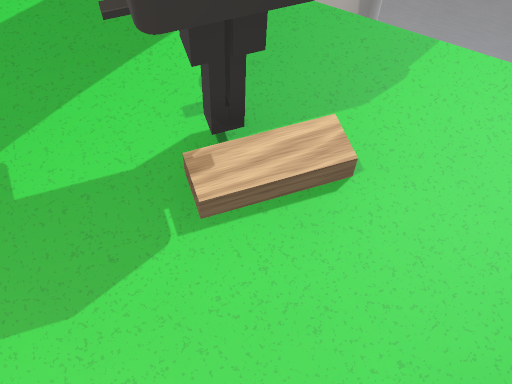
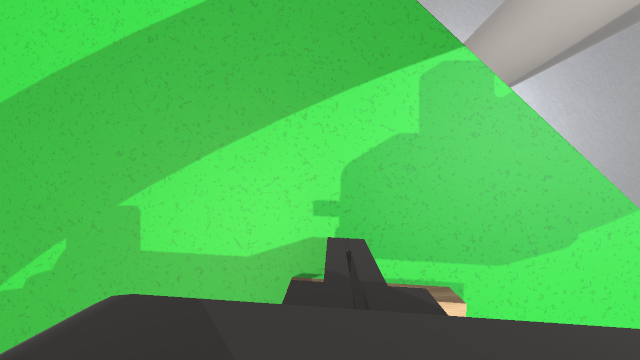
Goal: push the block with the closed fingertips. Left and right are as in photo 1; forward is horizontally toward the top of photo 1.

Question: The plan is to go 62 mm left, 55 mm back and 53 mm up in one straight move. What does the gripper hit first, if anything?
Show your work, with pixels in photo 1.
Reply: Path of the gripper's tip: (223, 120) to (112, 136)
Height above the table: 15 mm to 67 mm
Nothing is in the way.
Answer: Nothing
